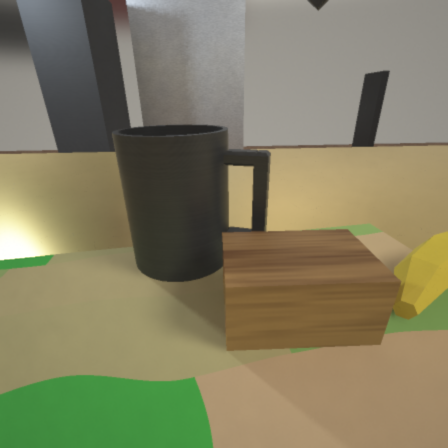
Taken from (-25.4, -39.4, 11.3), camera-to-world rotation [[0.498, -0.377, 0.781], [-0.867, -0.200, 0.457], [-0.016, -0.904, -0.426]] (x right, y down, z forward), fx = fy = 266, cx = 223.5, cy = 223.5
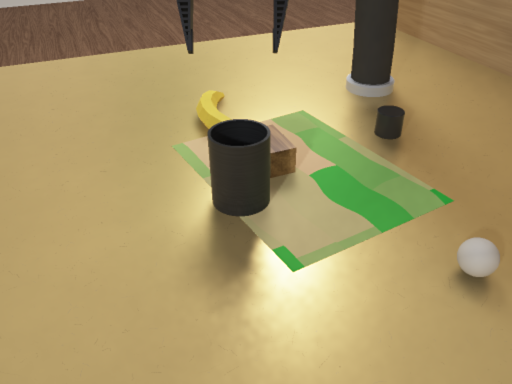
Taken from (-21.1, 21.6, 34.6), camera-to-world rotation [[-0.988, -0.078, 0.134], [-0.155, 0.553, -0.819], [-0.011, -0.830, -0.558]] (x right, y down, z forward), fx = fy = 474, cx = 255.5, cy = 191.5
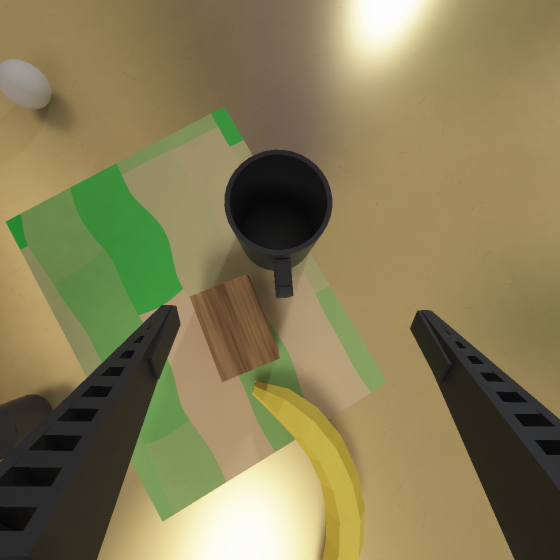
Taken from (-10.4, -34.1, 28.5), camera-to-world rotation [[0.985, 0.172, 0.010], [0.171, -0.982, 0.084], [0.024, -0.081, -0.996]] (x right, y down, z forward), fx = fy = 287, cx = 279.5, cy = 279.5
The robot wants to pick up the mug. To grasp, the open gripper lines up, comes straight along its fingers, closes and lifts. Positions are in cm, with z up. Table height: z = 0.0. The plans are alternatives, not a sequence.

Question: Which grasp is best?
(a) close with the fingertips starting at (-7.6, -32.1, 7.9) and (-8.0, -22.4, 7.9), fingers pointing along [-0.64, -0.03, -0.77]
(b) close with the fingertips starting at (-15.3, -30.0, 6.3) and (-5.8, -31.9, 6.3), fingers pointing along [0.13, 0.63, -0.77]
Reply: (b)
